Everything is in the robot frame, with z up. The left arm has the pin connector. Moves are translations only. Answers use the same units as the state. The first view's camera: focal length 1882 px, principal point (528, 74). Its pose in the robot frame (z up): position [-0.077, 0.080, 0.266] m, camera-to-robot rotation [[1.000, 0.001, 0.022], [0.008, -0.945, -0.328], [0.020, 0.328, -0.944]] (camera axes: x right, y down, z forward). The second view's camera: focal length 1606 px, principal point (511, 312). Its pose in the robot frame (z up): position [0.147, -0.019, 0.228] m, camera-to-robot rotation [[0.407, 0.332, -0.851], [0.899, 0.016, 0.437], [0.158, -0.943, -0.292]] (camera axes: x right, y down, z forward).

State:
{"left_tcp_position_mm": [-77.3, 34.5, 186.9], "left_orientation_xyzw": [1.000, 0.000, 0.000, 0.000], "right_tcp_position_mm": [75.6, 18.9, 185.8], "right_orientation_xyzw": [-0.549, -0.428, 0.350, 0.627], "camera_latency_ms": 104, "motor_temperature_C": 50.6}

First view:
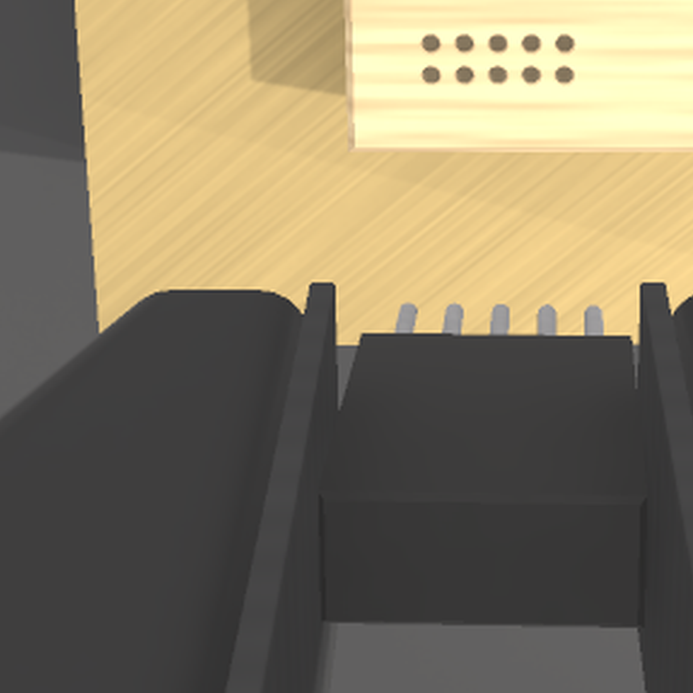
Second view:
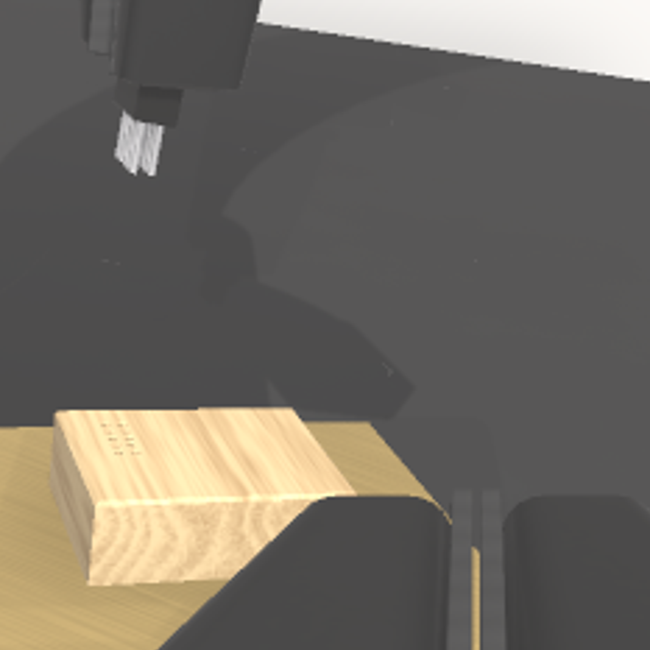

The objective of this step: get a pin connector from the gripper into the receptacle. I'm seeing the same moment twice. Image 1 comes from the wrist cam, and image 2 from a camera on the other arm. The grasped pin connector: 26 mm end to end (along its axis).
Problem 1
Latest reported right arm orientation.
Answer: [-0.549, -0.428, 0.350, 0.627]
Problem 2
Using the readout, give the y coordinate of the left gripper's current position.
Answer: 34.5 mm
